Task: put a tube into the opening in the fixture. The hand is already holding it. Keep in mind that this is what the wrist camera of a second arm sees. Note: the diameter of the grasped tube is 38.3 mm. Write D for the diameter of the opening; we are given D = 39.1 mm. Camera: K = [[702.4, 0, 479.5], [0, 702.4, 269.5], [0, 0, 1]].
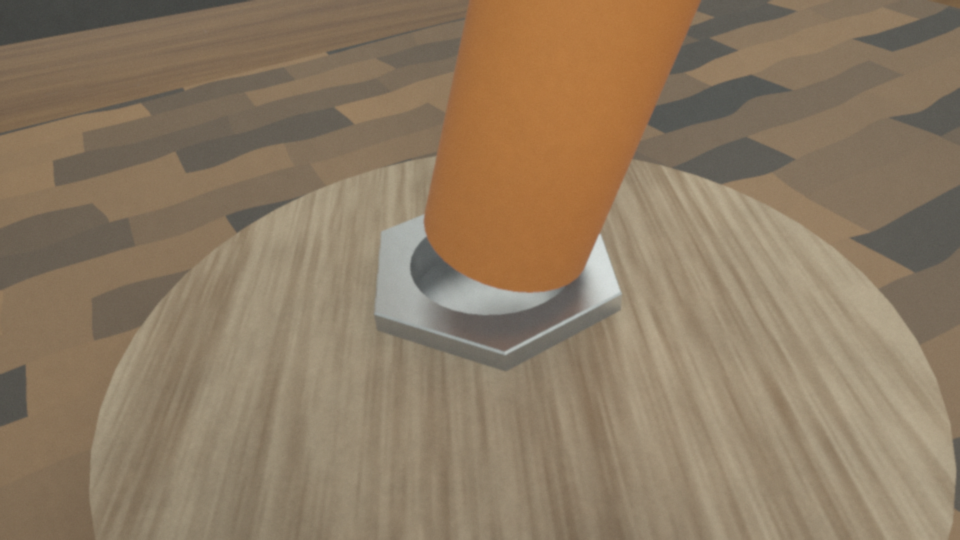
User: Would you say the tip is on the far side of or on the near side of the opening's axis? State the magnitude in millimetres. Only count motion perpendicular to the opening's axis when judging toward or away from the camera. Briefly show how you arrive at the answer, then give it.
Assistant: Tip at (507, 232), opening at (492, 259)
Gap along the axis ≈ 8.4 mm
Pushed straight in, it lands at (508, 261)
Its miss has a component of 3.0 px to the near side
Scale that way ≈ 2.59 px/mm
Offset = 3.0 / 2.59 = 1.2 mm
=> near side, 1.2 mm

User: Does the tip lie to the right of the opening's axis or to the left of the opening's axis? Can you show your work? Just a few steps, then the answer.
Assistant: Tip at (507, 232), opening at (492, 259)
Gap along the axis ≈ 8.4 mm
Pushed straight in, it lands at (508, 261)
Its miss has a component of 15.6 px right
Scale that way ≈ 4.28 px/mm
Offset = 15.6 / 4.28 = 3.6 mm
=> right

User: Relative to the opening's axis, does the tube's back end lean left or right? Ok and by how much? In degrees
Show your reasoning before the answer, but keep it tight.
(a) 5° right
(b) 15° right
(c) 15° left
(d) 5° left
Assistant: Tip at (507, 232)
30 mm back along its center line: (543, 117)
If it were straight, that would be at (502, 108)
The difference has a component of 40.4 px right
At about 5.04 px/mm, that's 40.4 / 5.04 = 8.0 mm
Its back end leans asin(8.0 / 30) = 15° that way, so its tip points left
=> b

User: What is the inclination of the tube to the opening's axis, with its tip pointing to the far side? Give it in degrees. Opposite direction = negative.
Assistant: 5
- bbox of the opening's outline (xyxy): [410, 213, 576, 314]
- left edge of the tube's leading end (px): (423, 218)
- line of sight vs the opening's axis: 53°
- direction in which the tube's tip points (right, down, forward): [-0.22, 0.72, 0.66]
